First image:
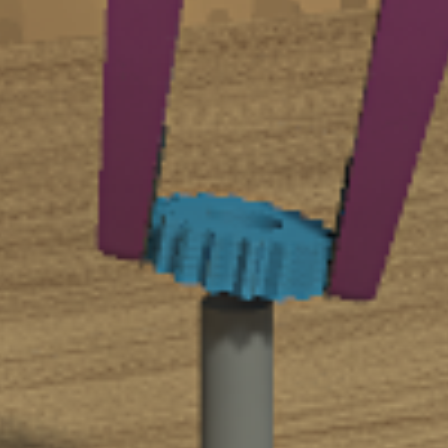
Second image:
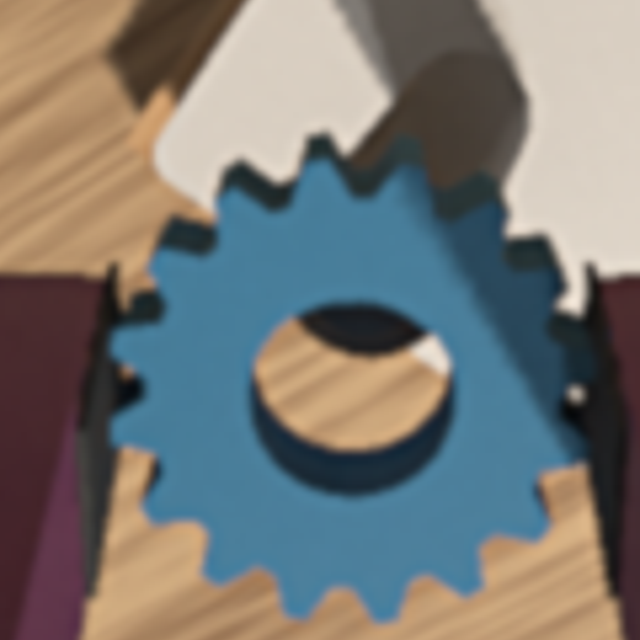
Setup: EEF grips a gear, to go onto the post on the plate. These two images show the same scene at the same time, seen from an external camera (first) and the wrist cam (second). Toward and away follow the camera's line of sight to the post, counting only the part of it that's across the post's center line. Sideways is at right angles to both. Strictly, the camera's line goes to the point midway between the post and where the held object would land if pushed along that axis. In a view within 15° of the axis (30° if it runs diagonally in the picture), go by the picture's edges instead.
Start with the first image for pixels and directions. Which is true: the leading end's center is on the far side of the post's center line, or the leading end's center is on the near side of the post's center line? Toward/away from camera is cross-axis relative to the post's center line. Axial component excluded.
Near side
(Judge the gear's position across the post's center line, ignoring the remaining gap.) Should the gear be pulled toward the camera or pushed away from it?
pushed
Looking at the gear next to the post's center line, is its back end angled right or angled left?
Right
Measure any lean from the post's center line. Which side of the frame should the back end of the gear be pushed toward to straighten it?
Left
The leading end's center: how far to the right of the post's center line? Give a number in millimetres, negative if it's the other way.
-0.1
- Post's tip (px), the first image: (236,289)
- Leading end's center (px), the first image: (235,273)
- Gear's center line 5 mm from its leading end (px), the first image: (240,240)
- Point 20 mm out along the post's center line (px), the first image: (235,156)
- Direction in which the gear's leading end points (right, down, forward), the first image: [-0.14, 0.98, 0.17]
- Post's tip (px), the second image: (361,279)
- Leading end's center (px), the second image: (352,355)
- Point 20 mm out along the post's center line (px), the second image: (297,378)
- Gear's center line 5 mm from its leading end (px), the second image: (352,381)
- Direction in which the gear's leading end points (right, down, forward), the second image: [0.01, -0.17, 0.98]
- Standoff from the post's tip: 3.3 mm
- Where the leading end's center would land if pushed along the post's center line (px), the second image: (361,340)
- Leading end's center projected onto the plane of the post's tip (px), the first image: (235,295)
